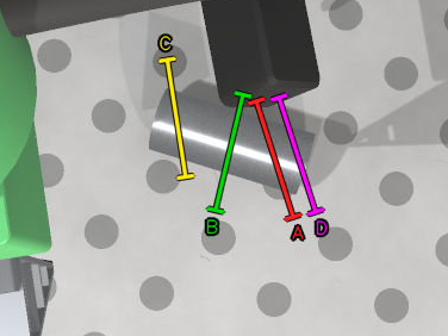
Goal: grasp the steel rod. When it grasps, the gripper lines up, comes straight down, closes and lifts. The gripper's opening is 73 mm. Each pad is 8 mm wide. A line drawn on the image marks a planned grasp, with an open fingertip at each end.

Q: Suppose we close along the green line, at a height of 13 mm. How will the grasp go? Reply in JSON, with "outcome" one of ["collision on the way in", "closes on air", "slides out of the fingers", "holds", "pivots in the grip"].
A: {"outcome": "holds"}
